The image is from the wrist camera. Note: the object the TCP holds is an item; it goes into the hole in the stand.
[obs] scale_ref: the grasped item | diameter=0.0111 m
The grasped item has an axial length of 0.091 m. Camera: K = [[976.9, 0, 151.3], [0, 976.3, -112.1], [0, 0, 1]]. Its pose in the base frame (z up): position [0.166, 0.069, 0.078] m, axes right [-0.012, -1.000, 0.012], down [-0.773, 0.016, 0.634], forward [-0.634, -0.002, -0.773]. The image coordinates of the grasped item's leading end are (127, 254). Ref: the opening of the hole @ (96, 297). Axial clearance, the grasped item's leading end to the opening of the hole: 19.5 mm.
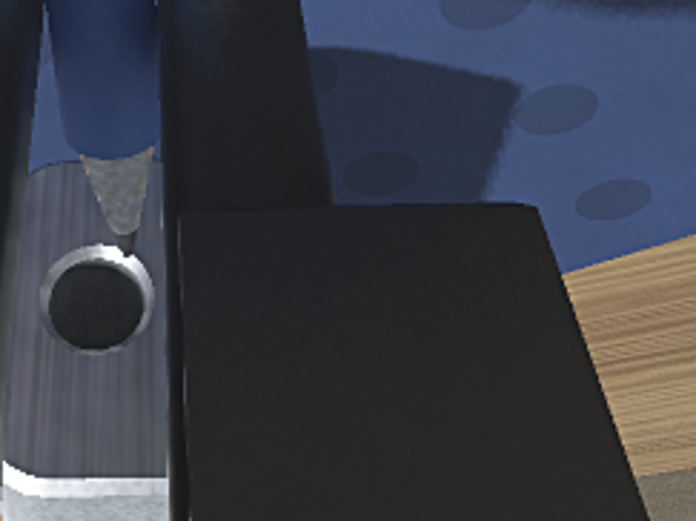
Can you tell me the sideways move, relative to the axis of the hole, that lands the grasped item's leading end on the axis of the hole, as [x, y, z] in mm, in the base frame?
[0.0, 4.7, -5.1]
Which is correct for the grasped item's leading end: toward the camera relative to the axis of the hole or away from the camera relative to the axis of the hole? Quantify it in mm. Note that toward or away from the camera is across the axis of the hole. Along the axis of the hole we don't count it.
toward, 5.5 mm
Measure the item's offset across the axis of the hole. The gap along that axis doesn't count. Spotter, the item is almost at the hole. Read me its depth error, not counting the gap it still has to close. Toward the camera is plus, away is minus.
+5.5 mm
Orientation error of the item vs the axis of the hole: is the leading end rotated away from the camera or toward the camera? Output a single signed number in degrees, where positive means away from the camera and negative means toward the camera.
-14
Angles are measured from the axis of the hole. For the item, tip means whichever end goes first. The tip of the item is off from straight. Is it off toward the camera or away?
toward
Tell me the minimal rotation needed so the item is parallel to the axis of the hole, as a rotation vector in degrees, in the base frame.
[0, -14, -3]
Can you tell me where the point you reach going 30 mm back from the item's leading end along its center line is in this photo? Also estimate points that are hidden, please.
(105, 38)
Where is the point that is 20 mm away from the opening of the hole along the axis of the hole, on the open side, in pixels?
(88, 213)
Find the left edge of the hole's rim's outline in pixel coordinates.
(47, 302)
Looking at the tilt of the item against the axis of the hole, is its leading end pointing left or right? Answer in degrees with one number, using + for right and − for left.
+2
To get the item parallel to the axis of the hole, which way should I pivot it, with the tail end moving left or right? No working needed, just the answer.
right
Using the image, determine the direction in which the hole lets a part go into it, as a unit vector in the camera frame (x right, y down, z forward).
[0.01, 0.77, 0.63]
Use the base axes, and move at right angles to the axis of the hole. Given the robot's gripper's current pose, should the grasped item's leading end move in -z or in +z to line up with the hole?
-z
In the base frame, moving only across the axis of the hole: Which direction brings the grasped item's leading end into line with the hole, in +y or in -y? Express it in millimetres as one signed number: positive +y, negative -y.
+4.7
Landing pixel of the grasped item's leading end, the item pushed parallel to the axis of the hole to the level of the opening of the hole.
(131, 335)
